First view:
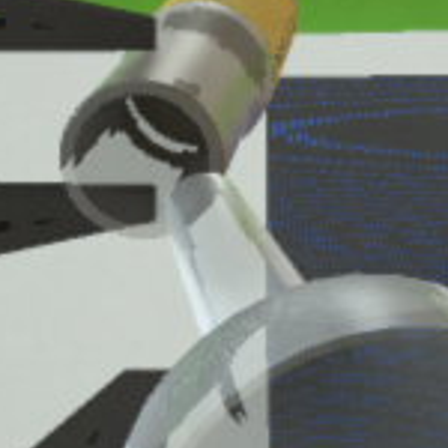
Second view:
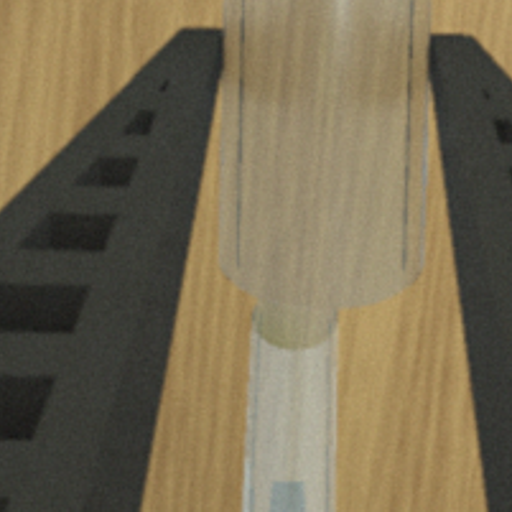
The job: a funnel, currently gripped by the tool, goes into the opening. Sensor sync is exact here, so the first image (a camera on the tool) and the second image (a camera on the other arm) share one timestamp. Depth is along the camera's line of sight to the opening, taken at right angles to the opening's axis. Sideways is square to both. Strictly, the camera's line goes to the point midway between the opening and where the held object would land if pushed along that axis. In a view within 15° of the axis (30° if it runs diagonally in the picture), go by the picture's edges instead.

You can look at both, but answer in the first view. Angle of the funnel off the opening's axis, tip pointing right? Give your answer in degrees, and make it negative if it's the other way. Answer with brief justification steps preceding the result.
Tip at (203, 211)
50 mm back along its center line: (291, 384)
If it were straight, that would be at (128, 381)
The difference has a component of 145.7 px right
At about 11.19 px/mm, that's 145.7 / 11.19 = 13.0 mm
Its rear end leans asin(13.0 / 50) = 15° that way, so its tip points left
Answer: -15
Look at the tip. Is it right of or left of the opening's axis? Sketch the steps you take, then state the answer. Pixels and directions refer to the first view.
Tip at (203, 211), opening at (141, 160)
Gap along the axis ≈ 11.8 mm
Pushed straight in, it lands at (215, 184)
Its miss has a component of 76.3 px right
Scale that way ≈ 7.57 px/mm
Offset = 76.3 / 7.57 = 10.1 mm
Answer: Right
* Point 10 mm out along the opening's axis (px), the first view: (127, 182)
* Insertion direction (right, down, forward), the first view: [0.02, -0.19, 0.98]
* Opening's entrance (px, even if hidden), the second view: (321, 258)
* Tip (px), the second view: (295, 316)
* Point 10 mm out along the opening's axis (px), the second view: (318, 348)
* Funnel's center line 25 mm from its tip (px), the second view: (289, 473)
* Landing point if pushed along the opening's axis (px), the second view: (297, 217)
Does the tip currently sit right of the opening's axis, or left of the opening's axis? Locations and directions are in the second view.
Left
